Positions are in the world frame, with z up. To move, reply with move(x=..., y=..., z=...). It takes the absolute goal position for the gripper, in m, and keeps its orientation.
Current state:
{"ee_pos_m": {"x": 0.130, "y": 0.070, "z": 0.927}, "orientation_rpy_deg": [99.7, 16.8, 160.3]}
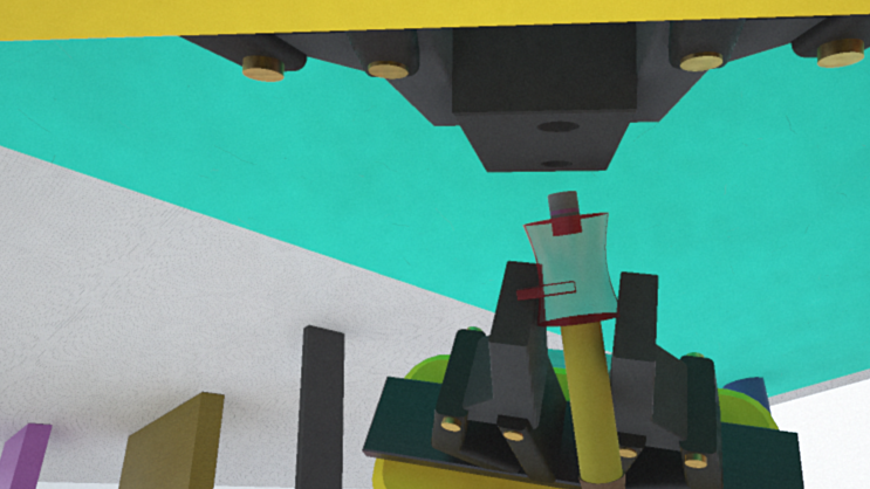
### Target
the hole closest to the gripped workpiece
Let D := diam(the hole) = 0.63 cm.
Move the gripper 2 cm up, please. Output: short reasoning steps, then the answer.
Now at {"x": 0.130, "y": 0.070, "z": 0.927}
Move by {"x": 0.000, "y": 0.000, "z": 0.020}
x: 0.130 + 0.000 = 0.130
y: 0.070 + 0.000 = 0.070
z: 0.927 + 0.020 = 0.947
Answer: move(x=0.130, y=0.070, z=0.947)
